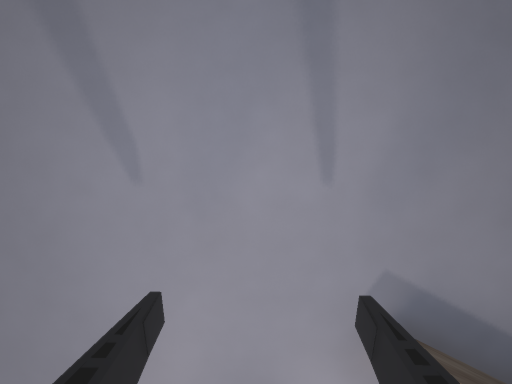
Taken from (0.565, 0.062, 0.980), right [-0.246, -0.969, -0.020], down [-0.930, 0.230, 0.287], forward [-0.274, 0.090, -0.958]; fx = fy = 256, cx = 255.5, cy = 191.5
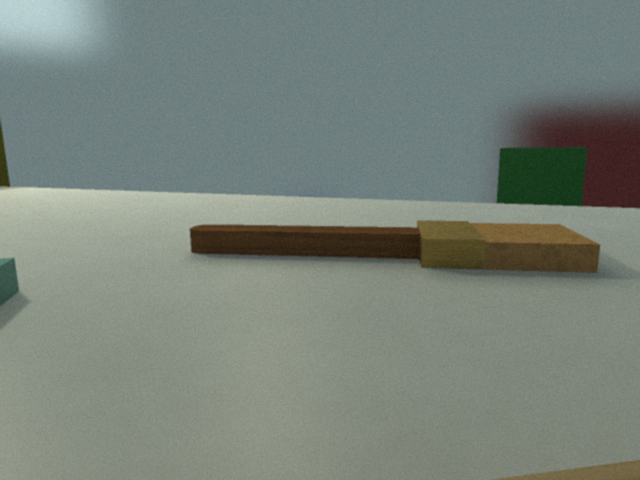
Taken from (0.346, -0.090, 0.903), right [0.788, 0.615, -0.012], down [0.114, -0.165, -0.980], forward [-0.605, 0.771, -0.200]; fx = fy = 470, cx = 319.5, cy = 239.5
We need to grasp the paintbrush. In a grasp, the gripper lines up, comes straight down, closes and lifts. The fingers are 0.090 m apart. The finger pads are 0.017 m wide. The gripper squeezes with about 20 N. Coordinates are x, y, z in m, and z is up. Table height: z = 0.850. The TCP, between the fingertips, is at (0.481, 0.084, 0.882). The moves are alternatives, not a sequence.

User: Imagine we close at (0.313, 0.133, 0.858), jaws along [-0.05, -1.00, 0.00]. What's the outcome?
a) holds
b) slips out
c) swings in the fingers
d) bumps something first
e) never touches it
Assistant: b

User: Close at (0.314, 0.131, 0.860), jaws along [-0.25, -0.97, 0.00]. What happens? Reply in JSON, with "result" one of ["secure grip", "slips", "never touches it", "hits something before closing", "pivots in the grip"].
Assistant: {"result": "slips"}

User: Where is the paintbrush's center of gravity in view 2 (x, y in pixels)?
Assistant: (415, 242)
